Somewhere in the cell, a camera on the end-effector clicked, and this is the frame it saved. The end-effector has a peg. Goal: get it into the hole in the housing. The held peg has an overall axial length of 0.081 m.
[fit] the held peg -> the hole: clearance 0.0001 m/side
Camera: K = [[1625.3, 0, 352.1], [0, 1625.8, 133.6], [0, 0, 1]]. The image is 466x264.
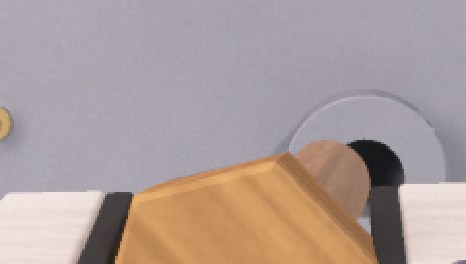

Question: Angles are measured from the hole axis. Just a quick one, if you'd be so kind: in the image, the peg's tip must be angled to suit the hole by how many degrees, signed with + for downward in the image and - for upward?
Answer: -2°

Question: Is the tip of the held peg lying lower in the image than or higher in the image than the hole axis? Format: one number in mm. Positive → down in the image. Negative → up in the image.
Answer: -3.1

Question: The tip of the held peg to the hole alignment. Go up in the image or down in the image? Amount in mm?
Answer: 3.1 mm down

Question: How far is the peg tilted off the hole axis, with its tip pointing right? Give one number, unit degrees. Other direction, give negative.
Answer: 4

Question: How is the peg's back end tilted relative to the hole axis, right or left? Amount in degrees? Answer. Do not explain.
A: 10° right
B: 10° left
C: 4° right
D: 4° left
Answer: D

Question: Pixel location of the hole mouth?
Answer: (365, 178)

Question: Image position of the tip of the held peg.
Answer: (326, 183)

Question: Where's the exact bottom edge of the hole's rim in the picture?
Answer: (365, 217)

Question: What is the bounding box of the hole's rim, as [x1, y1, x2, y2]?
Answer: [326, 139, 404, 217]

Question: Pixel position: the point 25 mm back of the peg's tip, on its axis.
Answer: (307, 209)

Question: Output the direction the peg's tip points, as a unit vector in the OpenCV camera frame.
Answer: [0.07, -0.08, 0.99]

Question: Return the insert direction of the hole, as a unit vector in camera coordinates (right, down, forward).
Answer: [-0.01, -0.11, 0.99]

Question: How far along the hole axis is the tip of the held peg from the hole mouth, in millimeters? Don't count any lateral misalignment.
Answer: Hard to tell from nearly end-on: about 19 to 43 mm. A side view would help.

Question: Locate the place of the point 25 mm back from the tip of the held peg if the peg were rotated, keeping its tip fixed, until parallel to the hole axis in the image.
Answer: (324, 217)

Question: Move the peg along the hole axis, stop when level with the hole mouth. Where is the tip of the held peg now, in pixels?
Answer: (328, 156)

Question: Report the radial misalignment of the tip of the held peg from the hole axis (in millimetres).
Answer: 6.0
